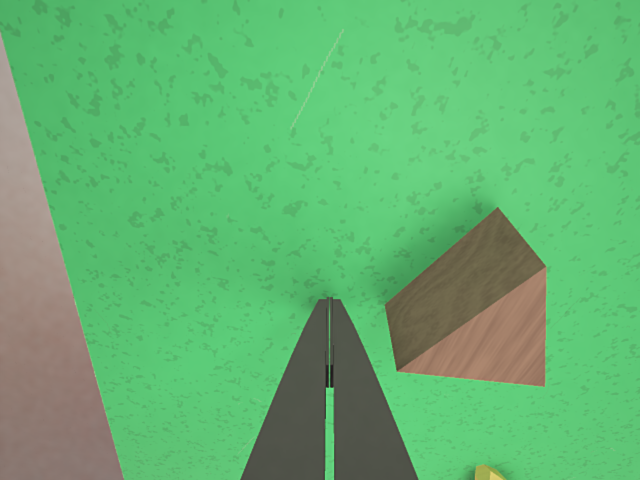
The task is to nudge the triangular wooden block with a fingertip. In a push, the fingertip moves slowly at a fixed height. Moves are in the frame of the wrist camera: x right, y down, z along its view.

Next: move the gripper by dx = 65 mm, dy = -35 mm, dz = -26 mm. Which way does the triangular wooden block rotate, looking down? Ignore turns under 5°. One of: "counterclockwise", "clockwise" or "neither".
clockwise

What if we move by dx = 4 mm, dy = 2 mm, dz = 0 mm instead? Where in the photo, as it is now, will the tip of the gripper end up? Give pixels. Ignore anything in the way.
[337, 312]
